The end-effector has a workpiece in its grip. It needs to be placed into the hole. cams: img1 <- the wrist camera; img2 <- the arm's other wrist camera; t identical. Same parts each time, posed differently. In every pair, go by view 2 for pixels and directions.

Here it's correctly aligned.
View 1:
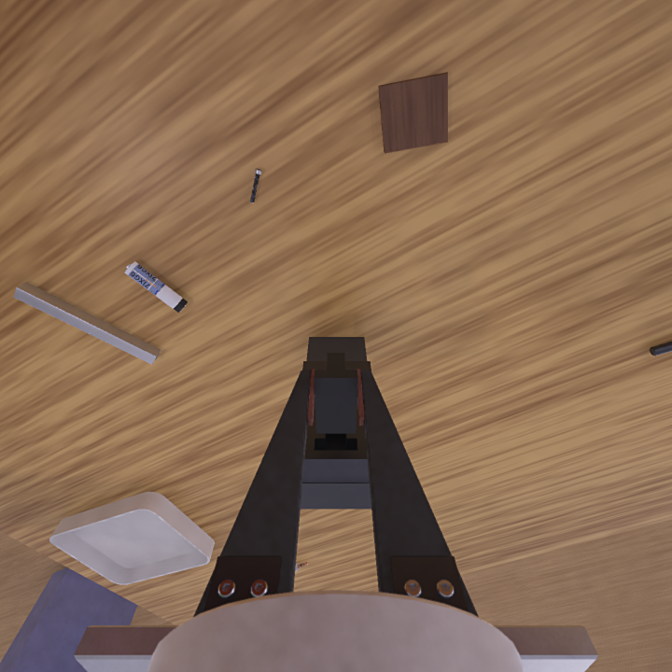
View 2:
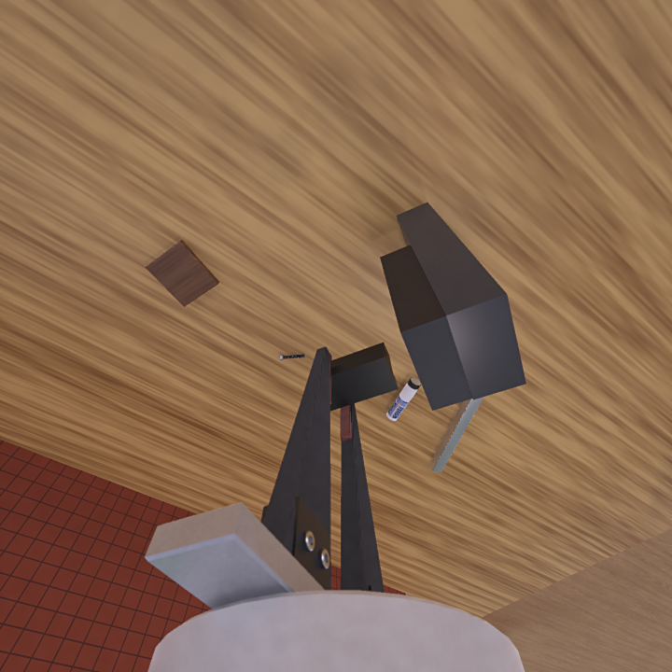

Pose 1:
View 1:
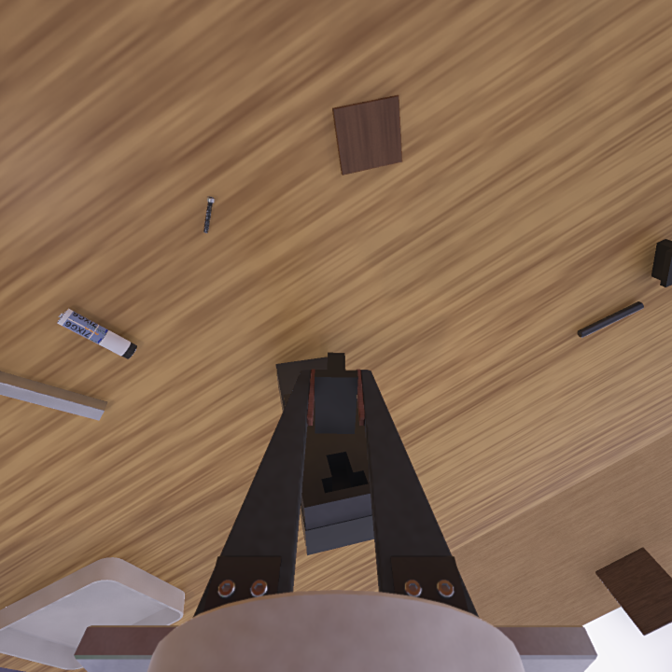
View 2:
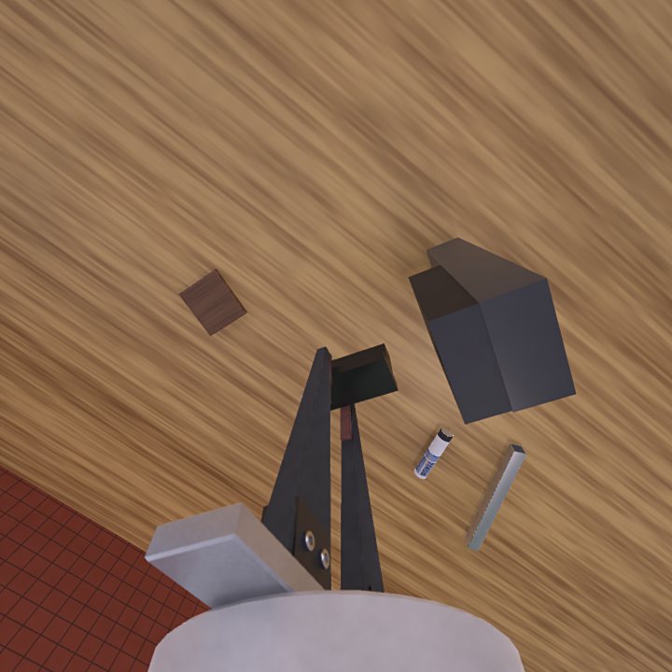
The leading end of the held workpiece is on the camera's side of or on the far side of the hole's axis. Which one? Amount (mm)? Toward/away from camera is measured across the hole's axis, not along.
12.5 mm to the far side

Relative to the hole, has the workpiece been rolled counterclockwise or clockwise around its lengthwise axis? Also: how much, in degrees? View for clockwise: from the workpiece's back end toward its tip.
13.6 degrees clockwise
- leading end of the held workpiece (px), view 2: x=389, y=361
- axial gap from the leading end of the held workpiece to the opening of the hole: 20.6 mm

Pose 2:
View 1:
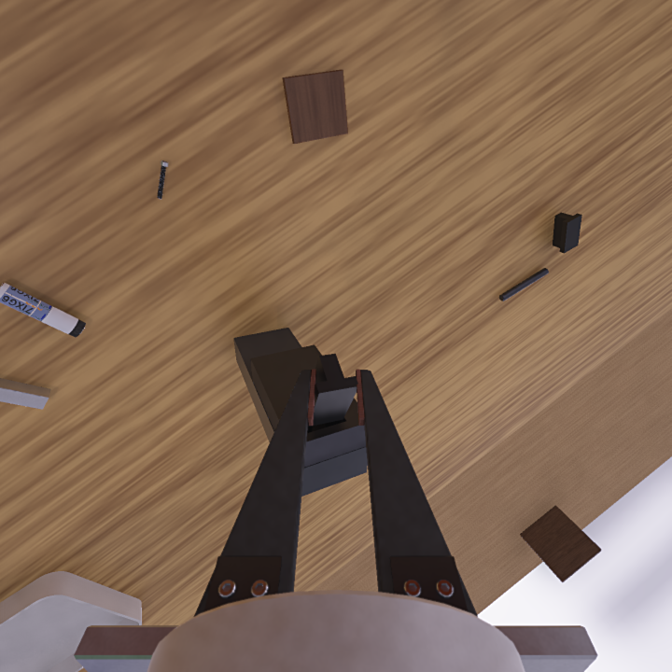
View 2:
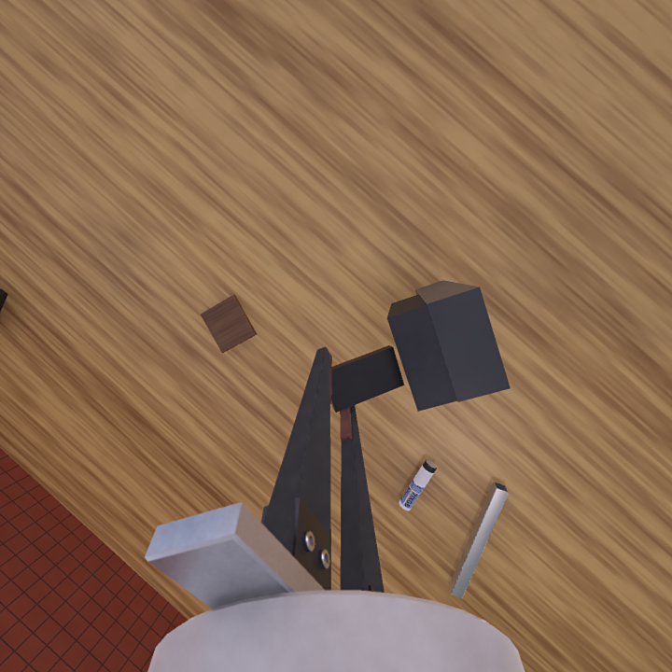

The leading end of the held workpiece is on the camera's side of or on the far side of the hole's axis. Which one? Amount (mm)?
1.1 mm to the camera's side

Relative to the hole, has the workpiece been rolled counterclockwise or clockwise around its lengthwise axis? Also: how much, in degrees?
4.9 degrees clockwise
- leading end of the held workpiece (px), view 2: x=391, y=362
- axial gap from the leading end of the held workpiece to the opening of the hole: 5.5 mm

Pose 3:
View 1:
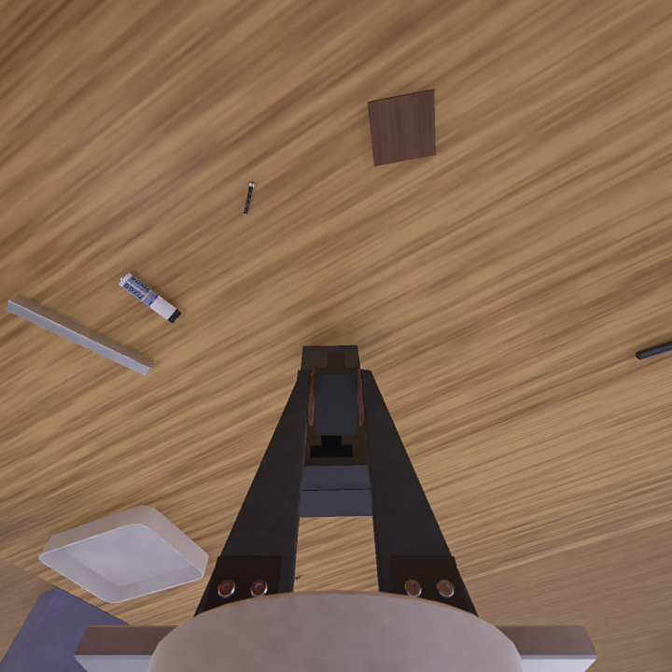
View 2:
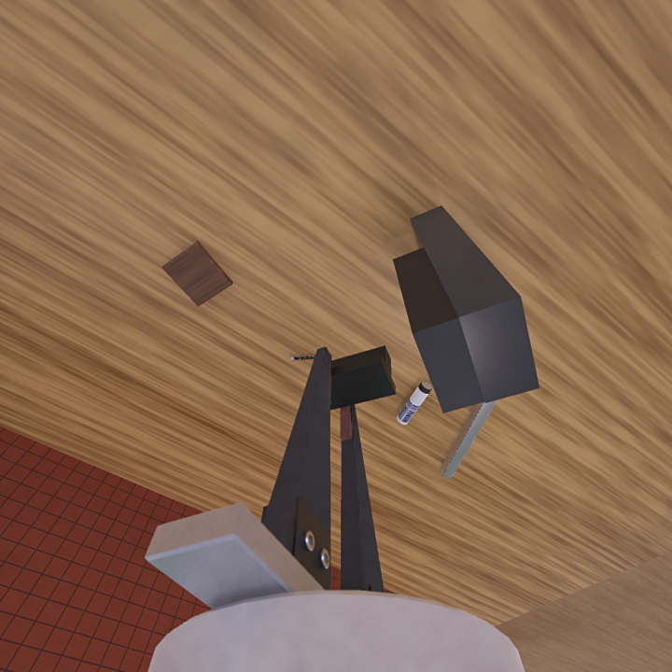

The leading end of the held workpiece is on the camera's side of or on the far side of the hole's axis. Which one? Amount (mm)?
3.0 mm to the camera's side

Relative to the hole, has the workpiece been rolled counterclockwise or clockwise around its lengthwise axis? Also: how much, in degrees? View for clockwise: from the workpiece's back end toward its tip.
0.8 degrees clockwise
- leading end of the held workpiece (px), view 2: x=388, y=364
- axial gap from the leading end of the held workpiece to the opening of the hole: 15.0 mm

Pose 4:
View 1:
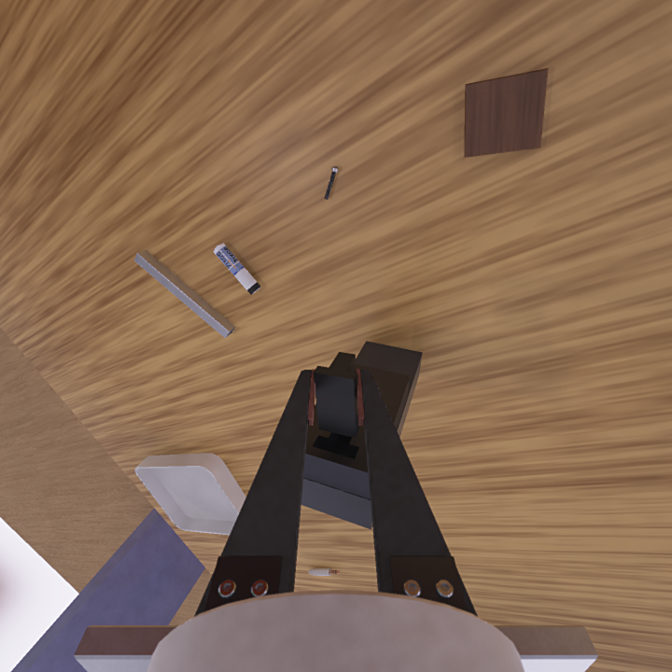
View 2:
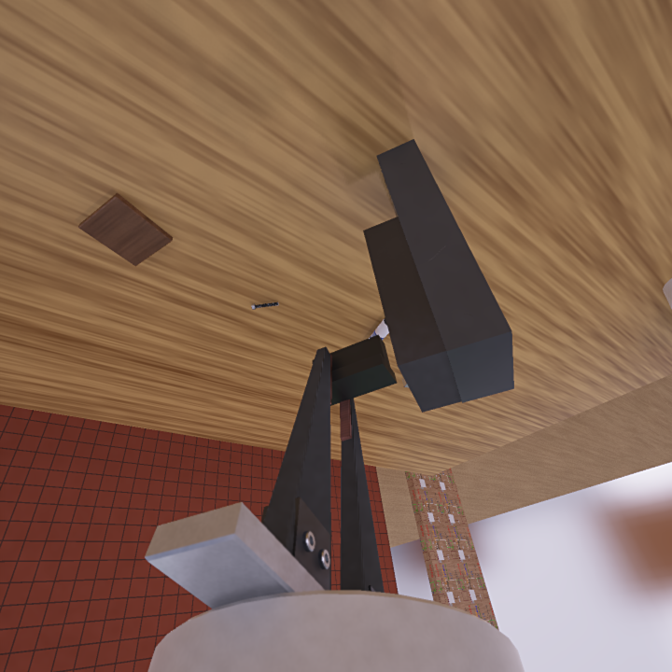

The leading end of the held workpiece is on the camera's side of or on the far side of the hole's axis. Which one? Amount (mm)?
2.7 mm to the far side

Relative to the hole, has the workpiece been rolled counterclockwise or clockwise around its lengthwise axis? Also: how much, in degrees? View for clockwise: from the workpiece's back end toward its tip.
0.2 degrees counterclockwise
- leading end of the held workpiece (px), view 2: x=385, y=355
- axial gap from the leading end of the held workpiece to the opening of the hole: 6.6 mm

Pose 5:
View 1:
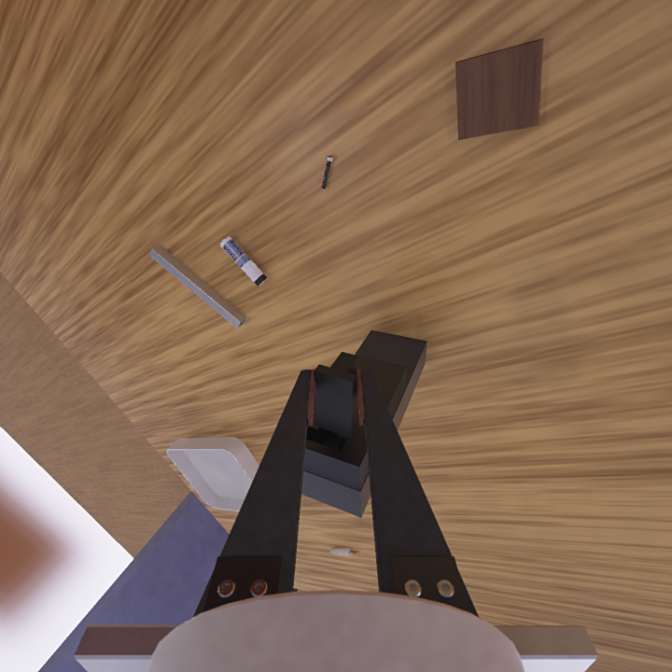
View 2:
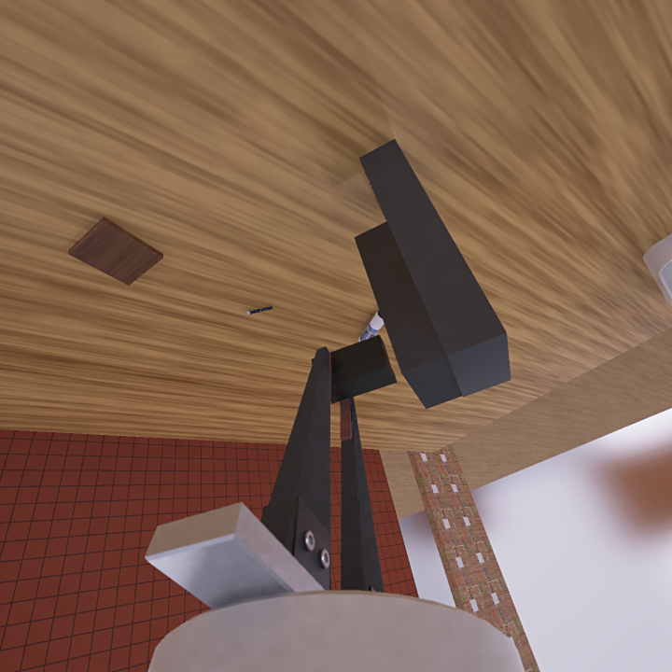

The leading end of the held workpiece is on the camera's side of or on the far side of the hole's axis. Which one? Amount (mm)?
3.1 mm to the camera's side

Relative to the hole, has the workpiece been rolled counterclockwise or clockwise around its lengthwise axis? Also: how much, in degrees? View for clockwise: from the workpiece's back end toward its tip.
1.2 degrees clockwise
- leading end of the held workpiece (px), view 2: x=386, y=356
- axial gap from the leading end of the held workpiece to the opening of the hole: 5.5 mm
